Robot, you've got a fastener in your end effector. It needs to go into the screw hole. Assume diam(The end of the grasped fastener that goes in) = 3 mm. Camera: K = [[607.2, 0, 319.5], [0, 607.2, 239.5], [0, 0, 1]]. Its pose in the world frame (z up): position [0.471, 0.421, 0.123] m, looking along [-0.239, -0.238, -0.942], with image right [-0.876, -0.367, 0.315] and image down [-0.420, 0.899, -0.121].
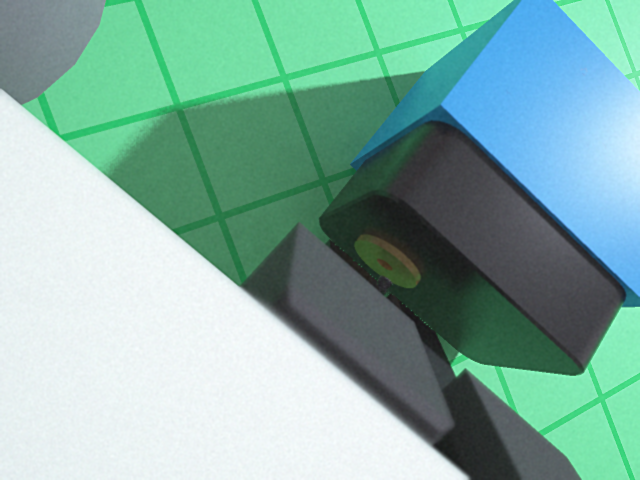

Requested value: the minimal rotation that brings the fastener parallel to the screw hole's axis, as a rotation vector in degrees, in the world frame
[3, -1, -1]

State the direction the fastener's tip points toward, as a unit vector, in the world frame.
[-0.25, -0.97, 0.06]

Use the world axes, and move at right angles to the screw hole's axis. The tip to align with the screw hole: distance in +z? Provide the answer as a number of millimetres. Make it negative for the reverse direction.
-0.1

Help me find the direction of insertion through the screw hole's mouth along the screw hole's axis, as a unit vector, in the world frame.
[-0.27, -0.96, 0.00]

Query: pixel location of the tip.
(386, 279)

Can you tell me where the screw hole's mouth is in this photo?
(384, 264)

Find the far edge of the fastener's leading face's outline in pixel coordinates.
(385, 281)

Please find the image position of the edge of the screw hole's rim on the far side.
(383, 267)

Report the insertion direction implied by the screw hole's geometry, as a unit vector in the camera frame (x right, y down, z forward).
[0.59, -0.75, 0.29]

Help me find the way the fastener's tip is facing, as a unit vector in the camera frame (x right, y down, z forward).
[0.59, -0.77, 0.23]

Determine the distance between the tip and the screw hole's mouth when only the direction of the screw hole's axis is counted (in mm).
2.1 mm

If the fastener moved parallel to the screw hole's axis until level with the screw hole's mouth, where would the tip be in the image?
(392, 271)
